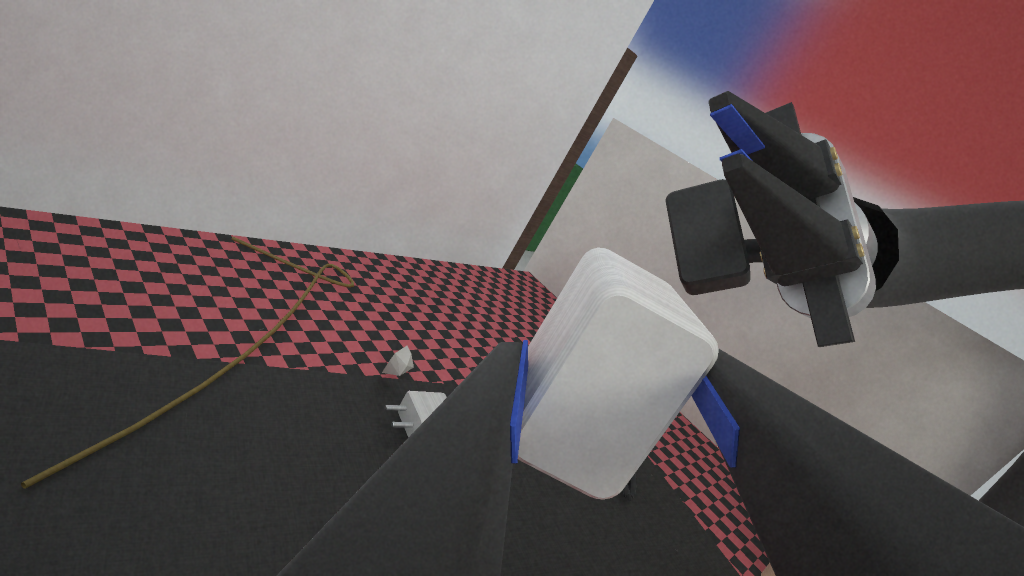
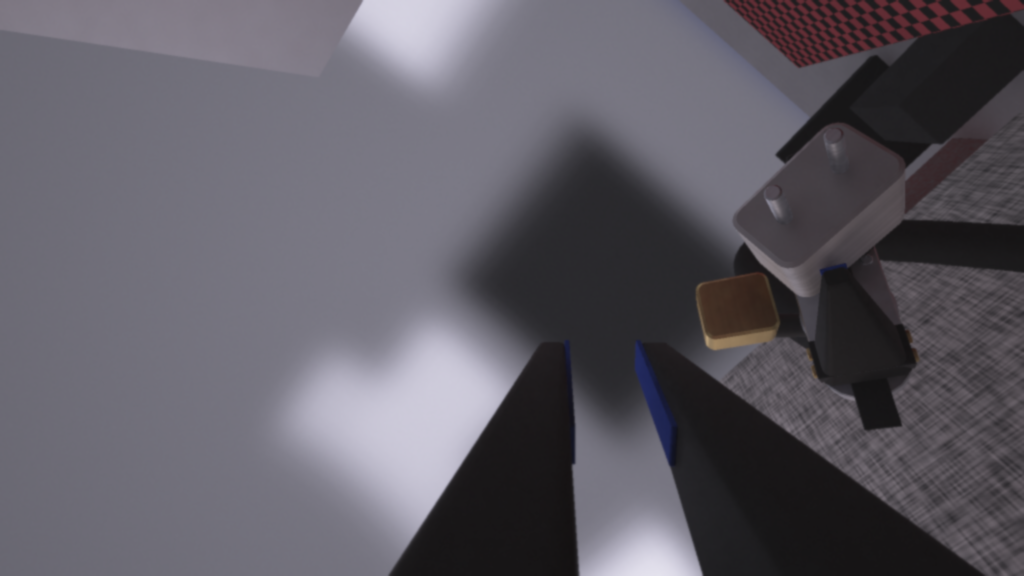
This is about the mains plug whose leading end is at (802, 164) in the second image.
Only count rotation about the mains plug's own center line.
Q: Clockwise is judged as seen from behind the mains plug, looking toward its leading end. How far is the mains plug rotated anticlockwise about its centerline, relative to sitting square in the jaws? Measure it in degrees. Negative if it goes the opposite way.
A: -30
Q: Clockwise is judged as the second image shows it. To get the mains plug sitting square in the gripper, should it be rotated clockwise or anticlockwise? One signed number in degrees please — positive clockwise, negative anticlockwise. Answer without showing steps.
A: +30
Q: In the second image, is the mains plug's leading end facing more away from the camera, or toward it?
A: toward
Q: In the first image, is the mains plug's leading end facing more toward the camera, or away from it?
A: away
